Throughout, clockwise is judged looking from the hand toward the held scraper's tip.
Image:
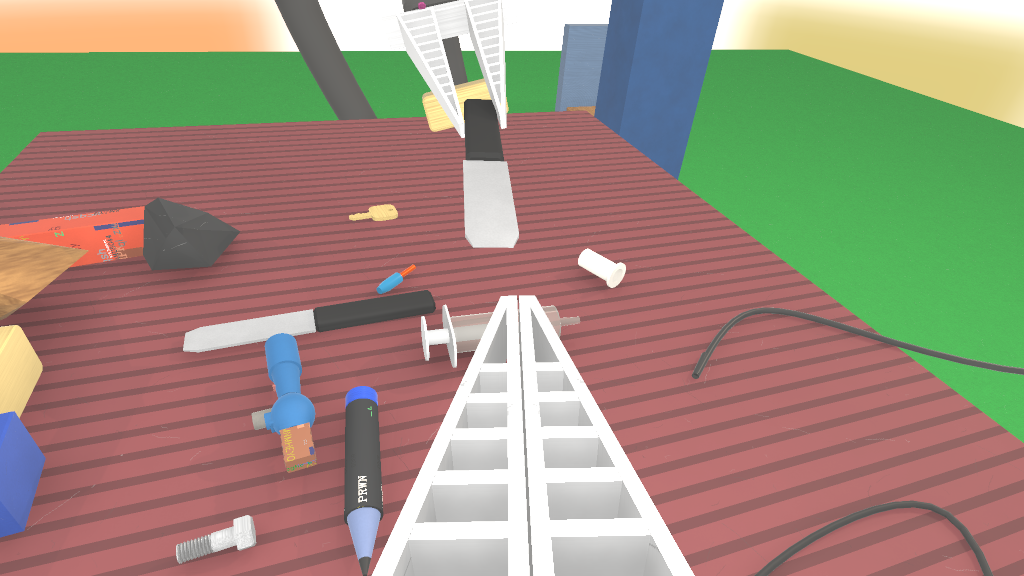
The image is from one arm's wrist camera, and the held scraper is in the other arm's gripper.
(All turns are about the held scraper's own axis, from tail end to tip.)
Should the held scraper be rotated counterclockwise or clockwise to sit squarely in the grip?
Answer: Clockwise
